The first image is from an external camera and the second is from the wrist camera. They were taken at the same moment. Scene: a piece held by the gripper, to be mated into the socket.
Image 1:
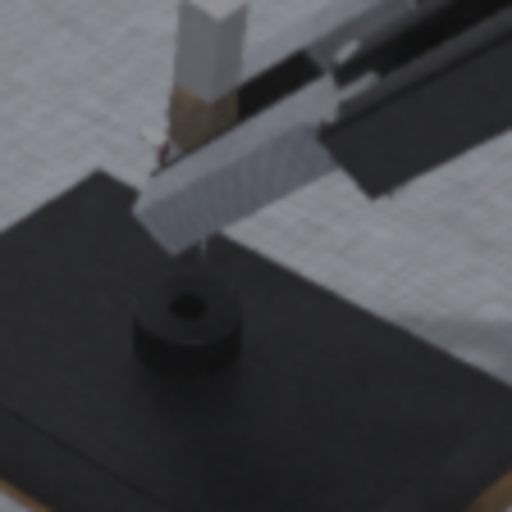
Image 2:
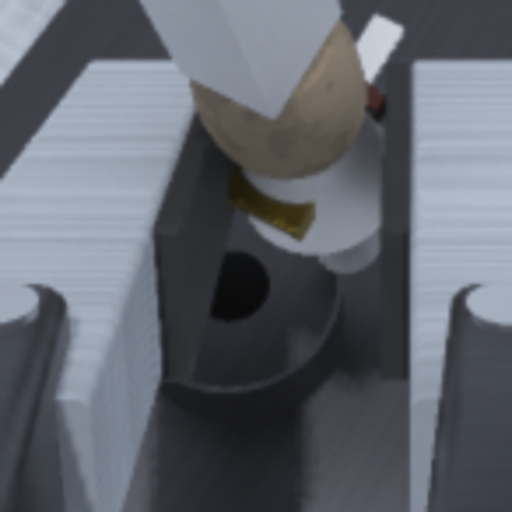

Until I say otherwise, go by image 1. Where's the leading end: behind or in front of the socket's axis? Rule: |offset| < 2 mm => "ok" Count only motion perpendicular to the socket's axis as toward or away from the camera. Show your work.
Image 1: leading end at (187, 252), socket at (188, 307)
Image 2: leading end at (347, 241), socket at (231, 285)
Let g be the gap along the axis, d the offset away from image 1's camera, and s the offset to the right in image 1
s ≈ -0.4 mm
In image 1 it looks 9.6 mm out along the axis: 0.78 g + 0.62 d = 9.6
In image 2 it looks 10.6 mm across the axis (right is positive): 1.0 d - 0.05 s = 10.6
Solving: g = 3.9 mm, d = 10.6 mm
So: behind
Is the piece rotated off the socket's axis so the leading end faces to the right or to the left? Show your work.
Leading end at (187, 252)
50 mm back along its center line: (211, 30)
If it were straight, that would be at (192, 5)
The difference has a component of 19.8 px to the right
At about 6.24 px/mm, that's 19.8 / 6.24 = 3.2 mm
Its rear end leans asin(3.2 / 50) = 4° that way, so its leading end points to the left
So: left
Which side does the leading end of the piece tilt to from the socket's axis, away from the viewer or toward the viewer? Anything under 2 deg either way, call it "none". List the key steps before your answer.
If it were straight, the piece would be seen about 53° from end-on
It's seen about 45° from end-on
Its rear end leans 53 - 45 = 8° toward the viewer, so its leading end points away from the viewer
So: away
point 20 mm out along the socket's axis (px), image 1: (190, 214)
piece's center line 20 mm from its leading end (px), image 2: (310, 155)
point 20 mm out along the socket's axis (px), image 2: (208, 186)
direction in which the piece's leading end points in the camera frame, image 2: [0.10, 0.39, 0.91]
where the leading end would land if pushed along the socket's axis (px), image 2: (348, 258)
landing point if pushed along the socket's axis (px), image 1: (186, 270)
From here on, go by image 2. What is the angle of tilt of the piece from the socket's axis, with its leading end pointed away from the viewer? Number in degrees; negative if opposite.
4
